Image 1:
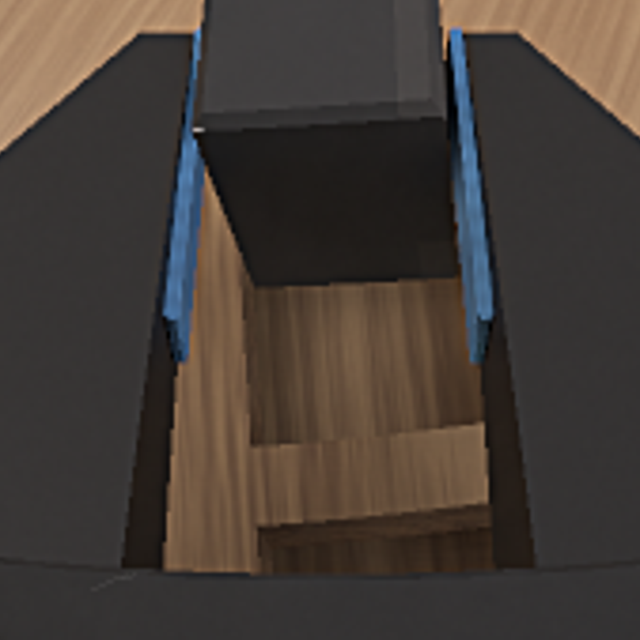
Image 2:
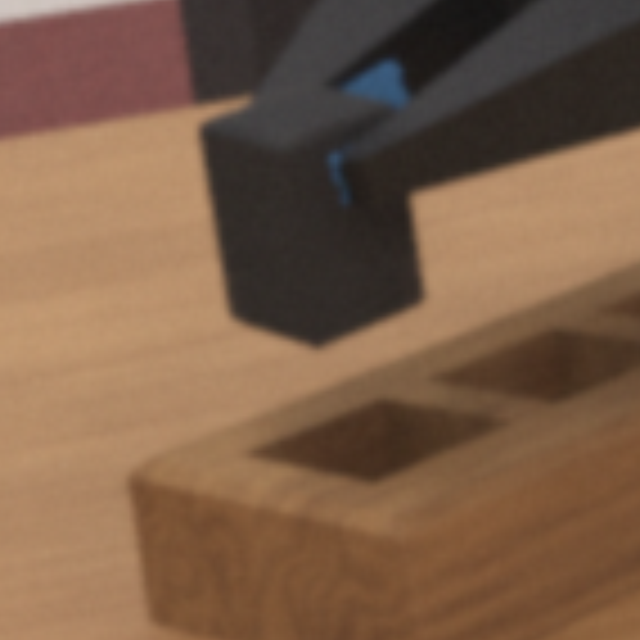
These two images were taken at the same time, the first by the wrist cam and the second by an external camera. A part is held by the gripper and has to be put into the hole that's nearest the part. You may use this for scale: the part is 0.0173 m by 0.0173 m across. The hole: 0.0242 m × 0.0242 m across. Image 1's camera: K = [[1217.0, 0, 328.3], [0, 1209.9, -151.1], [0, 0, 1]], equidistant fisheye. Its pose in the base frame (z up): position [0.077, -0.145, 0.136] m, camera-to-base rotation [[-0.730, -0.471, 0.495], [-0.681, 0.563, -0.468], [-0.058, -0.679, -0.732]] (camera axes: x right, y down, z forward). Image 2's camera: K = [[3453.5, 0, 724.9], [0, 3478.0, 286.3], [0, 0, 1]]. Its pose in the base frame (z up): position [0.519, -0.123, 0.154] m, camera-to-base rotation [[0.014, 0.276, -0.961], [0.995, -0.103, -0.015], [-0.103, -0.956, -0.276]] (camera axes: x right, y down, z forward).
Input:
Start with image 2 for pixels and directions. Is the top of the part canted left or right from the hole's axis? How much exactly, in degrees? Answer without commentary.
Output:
Left, 1 deg

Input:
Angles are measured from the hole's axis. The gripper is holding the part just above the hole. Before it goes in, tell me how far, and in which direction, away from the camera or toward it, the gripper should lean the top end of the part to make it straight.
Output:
5 degrees, away from the camera

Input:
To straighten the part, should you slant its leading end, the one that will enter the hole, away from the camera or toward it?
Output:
toward

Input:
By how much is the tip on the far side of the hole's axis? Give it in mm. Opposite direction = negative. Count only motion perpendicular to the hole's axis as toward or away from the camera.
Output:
-3

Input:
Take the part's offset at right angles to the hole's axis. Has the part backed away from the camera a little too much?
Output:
No
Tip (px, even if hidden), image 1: (356, 201)
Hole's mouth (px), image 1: (366, 321)
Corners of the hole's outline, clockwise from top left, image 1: (238, 225), (470, 200), (506, 420), (251, 447)
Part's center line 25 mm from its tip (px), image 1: (319, 29)
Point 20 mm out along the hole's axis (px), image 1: (358, 239)
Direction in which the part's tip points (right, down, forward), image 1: [0.13, 0.72, 0.68]
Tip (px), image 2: (328, 315)
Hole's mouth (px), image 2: (377, 438)
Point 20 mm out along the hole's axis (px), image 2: (356, 284)
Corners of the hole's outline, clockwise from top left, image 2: (241, 455), (381, 397), (513, 422), (373, 483)
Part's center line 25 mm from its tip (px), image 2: (298, 121)
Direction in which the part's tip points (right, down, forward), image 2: [0.10, 0.92, 0.37]
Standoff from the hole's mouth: 17 mm
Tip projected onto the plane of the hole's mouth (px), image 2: (347, 450)
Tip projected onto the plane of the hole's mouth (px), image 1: (363, 276)

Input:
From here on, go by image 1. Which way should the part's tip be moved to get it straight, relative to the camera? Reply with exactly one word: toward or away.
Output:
away

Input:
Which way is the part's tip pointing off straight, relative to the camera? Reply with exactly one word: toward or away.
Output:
toward
